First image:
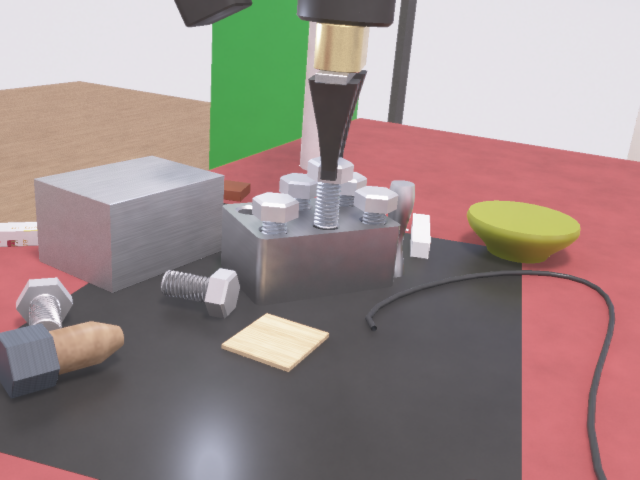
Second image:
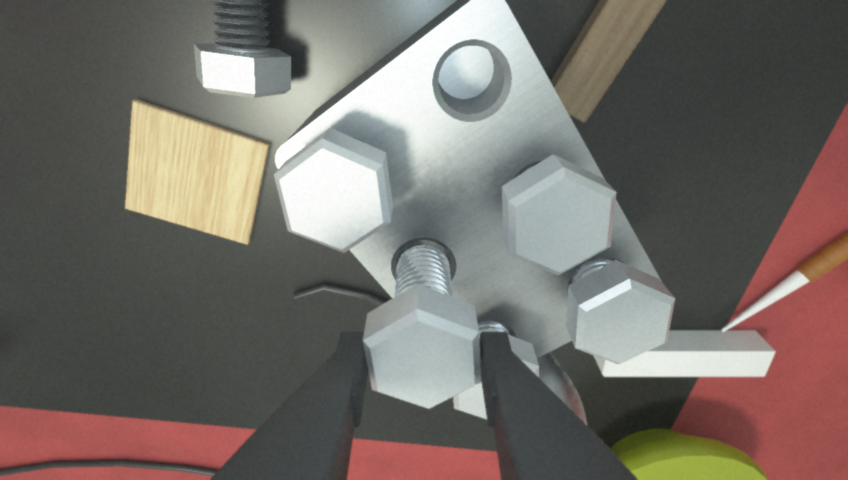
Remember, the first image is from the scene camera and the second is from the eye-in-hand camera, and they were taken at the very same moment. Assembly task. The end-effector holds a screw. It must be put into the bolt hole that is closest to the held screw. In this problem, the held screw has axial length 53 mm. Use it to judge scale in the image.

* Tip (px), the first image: (325, 224)
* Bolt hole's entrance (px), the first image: (325, 225)
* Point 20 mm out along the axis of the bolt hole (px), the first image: (327, 201)
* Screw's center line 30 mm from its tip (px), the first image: (328, 189)
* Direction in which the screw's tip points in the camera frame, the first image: [-0.08, 0.94, 0.34]
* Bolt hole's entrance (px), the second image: (423, 266)
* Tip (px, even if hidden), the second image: (423, 267)
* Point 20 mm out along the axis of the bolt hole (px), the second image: (423, 297)
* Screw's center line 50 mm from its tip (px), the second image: (423, 359)
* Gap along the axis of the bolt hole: 0.2 mm
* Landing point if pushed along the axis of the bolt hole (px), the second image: (423, 266)
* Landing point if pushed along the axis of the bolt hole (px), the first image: (325, 225)
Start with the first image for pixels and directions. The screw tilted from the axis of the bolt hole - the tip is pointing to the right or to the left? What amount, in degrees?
0°
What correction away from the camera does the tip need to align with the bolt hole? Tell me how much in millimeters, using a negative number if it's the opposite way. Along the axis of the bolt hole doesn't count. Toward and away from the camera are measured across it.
+0.1
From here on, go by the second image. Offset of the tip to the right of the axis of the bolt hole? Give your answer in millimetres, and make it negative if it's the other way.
-0.1
